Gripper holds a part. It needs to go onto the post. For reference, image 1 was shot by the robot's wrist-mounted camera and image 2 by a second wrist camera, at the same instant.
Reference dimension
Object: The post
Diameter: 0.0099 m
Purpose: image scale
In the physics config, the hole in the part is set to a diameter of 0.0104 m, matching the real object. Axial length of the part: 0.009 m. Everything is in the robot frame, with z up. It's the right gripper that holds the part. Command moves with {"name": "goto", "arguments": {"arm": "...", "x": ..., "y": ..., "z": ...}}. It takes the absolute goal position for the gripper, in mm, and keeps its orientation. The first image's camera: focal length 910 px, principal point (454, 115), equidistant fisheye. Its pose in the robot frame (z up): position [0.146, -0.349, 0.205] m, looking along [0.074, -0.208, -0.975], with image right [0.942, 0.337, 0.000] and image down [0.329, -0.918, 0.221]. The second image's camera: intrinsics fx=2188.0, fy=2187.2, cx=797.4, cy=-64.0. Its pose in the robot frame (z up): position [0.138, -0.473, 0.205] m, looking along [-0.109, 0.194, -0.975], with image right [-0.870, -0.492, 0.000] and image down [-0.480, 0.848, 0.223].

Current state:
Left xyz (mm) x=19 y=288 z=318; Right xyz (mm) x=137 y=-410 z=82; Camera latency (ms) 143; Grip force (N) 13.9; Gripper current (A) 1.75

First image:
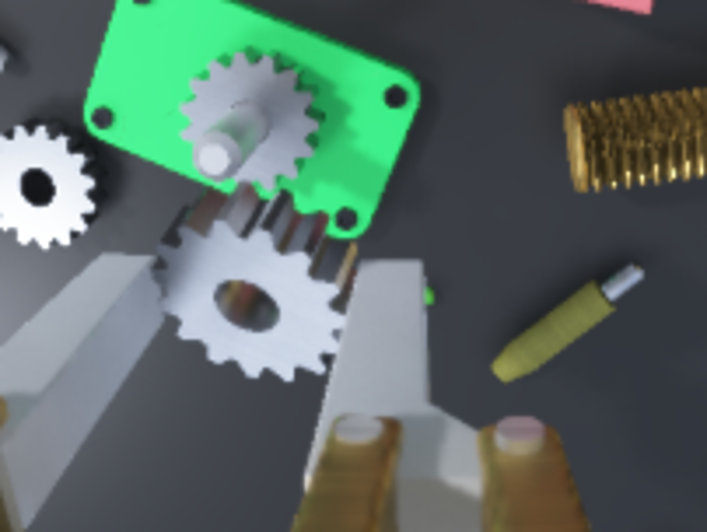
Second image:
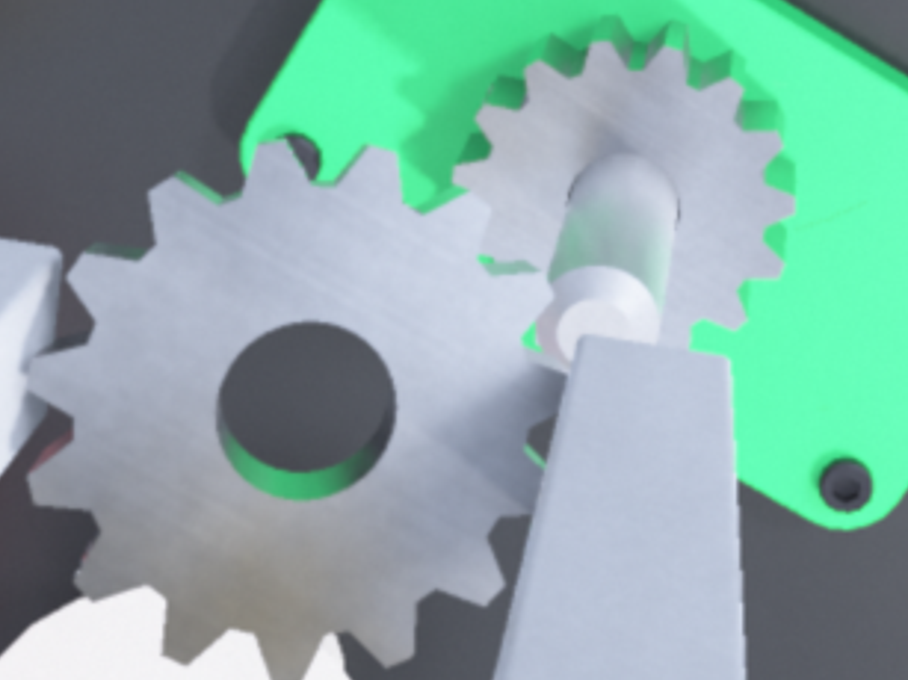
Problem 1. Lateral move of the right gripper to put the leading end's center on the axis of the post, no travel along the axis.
{"name": "goto", "arguments": {"arm": "right", "x": 119, "y": -408, "z": 82}}

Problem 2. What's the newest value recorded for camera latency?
143 ms
